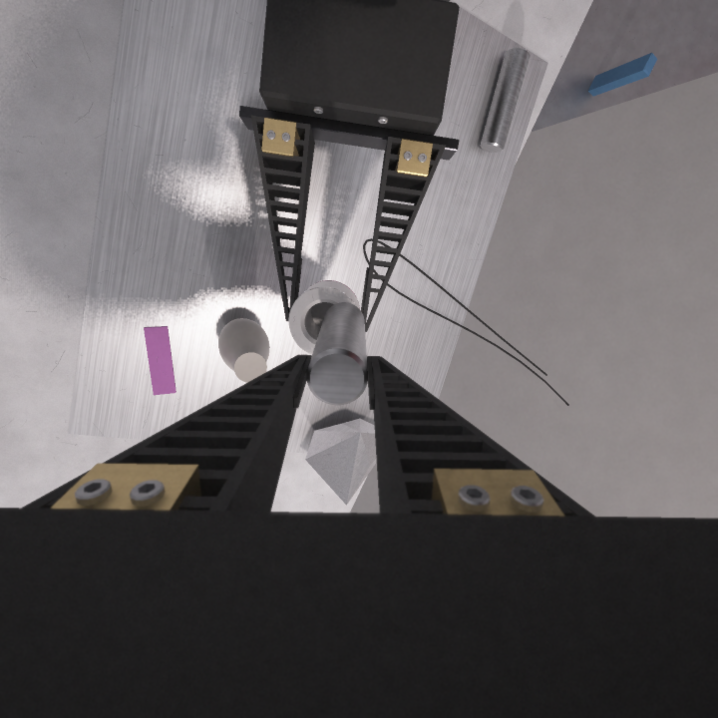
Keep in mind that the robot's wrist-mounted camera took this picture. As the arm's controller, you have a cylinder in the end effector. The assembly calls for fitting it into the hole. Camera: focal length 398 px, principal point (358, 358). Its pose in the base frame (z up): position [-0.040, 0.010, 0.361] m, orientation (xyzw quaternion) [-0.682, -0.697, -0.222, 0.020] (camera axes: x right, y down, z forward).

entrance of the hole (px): (324, 323)
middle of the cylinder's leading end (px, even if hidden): (344, 321)
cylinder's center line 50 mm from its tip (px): (340, 351)
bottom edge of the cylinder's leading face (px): (344, 338)
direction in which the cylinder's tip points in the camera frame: [0.00, -0.34, 0.94]
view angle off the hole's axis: 12°
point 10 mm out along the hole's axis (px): (323, 326)
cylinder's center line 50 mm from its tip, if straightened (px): (341, 344)
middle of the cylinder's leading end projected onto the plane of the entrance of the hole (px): (344, 321)
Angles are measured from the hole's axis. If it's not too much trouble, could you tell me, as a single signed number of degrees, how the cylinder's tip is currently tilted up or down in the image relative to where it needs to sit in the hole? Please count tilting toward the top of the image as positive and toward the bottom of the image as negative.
+4°
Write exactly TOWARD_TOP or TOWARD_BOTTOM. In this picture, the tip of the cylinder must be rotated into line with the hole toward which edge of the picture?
TOWARD_BOTTOM
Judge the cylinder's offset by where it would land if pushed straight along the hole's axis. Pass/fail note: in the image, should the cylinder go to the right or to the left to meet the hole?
To the left
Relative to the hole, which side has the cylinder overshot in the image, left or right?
Right
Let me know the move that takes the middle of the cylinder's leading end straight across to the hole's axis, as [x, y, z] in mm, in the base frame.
[1.7, -9.9, -3.4]
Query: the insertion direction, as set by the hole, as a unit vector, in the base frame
[0.00, 0.32, -0.95]
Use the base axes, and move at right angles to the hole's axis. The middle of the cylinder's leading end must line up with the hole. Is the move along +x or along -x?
+x
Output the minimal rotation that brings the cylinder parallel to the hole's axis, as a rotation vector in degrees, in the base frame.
[0, -4, -1]
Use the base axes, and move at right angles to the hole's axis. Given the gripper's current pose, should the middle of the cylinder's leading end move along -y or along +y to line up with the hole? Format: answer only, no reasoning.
-y
